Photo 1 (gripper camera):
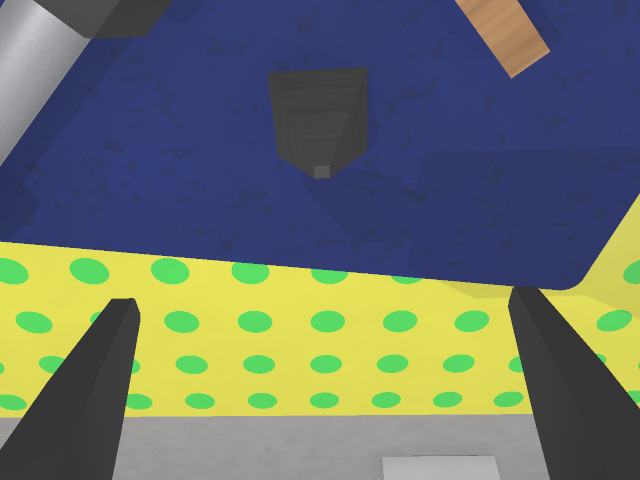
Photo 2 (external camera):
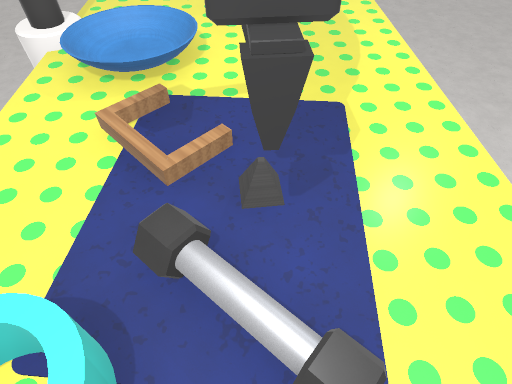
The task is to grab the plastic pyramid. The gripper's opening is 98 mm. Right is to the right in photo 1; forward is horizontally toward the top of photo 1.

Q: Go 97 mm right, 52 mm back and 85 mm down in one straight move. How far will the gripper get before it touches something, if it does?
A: All the way
